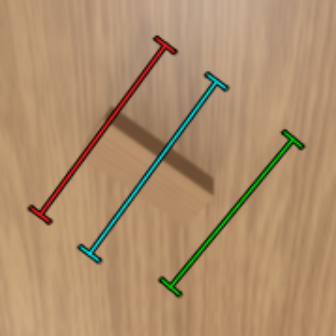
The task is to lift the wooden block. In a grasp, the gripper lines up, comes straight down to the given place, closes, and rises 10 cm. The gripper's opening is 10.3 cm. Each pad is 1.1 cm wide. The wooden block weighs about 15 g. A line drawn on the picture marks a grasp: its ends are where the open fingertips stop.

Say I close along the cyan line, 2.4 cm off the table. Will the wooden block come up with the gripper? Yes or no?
No
